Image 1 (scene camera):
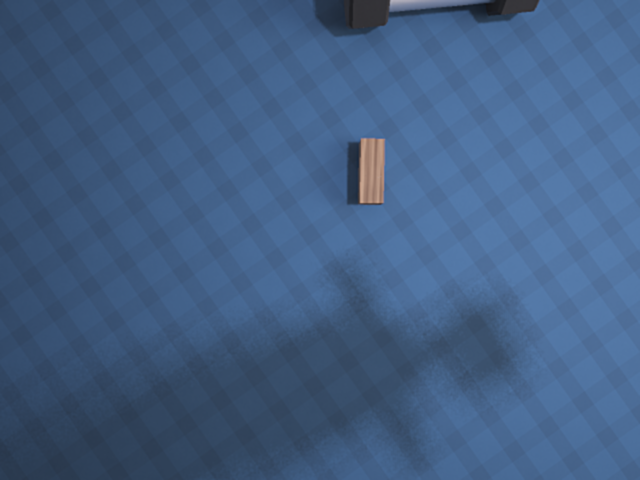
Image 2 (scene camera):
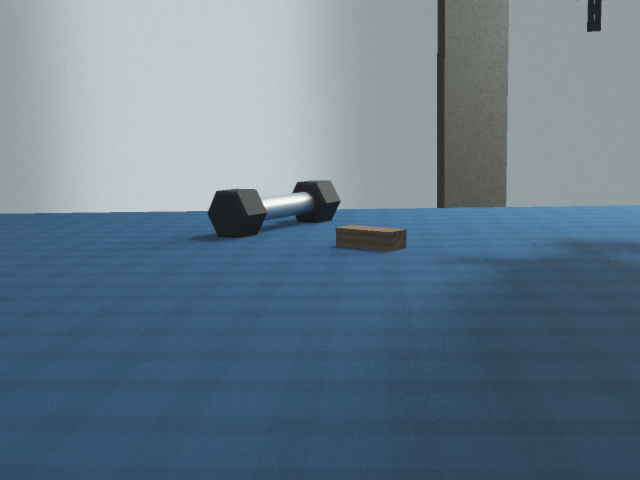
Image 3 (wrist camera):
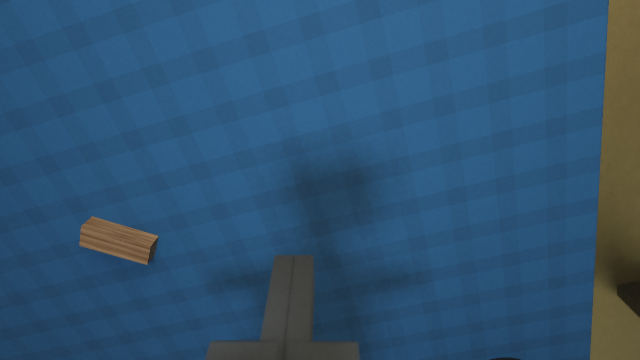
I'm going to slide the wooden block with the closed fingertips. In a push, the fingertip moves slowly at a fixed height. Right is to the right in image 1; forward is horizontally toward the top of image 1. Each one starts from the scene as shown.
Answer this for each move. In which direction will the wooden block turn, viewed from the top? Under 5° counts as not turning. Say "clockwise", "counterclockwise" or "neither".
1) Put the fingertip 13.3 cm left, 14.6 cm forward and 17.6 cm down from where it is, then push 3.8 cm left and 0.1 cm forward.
counterclockwise
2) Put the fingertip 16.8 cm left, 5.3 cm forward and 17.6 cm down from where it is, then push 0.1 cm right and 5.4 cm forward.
neither
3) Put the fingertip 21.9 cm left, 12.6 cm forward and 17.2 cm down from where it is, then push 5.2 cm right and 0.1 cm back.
counterclockwise
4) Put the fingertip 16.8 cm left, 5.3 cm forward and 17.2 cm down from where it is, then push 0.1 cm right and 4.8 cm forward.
neither
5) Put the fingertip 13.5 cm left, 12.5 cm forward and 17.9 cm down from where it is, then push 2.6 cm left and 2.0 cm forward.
counterclockwise
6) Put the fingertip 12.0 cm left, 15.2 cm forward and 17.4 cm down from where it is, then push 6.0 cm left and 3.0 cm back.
counterclockwise
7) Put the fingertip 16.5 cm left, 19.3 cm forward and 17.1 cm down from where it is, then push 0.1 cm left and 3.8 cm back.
neither
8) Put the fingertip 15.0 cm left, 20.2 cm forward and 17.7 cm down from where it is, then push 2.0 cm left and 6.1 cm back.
counterclockwise
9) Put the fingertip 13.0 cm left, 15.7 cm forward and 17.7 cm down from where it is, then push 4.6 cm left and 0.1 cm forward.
counterclockwise
